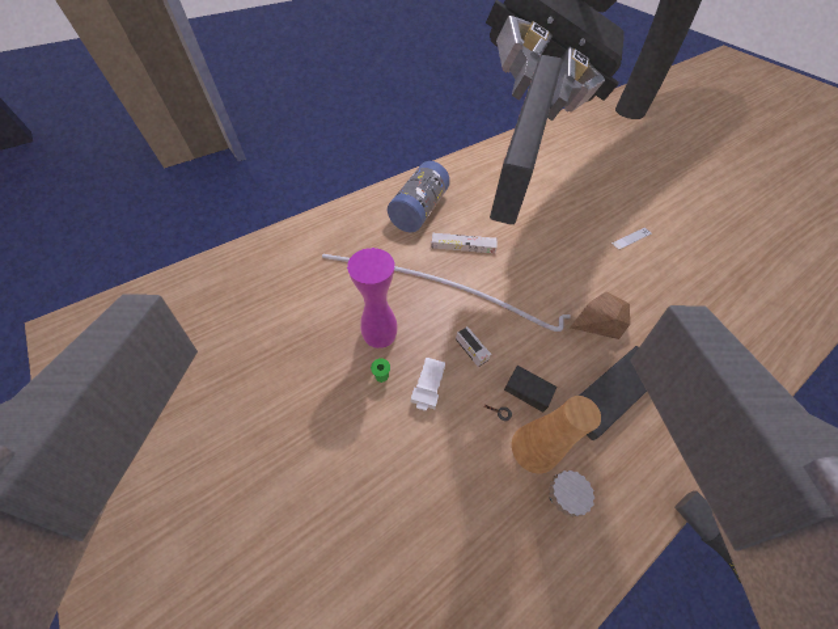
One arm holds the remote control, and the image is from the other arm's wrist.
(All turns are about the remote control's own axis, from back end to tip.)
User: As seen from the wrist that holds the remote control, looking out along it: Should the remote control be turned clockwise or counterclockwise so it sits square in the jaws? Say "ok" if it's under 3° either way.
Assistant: Counterclockwise
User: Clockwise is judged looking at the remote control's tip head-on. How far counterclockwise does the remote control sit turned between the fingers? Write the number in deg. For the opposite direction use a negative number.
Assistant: 20
